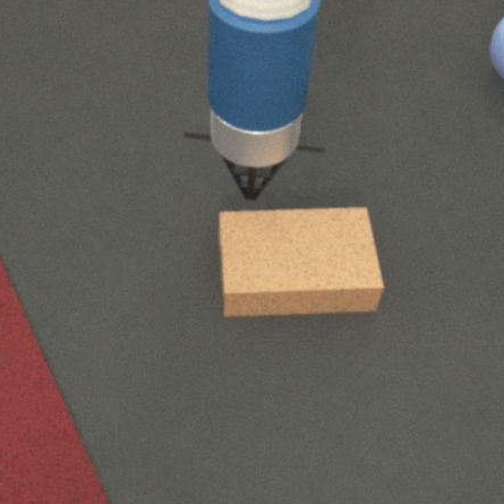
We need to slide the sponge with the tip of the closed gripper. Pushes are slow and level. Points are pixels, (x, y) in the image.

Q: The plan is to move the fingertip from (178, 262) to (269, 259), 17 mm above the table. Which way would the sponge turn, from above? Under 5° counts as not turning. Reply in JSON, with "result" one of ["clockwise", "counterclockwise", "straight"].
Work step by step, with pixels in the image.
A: In the image, it goes mostly right.
The center of mass is at (296, 260).
The push's line passes through the center of mass.
Pushing right, through the center of mass, slides it with almost no turn.
Answer: {"result": "straight"}
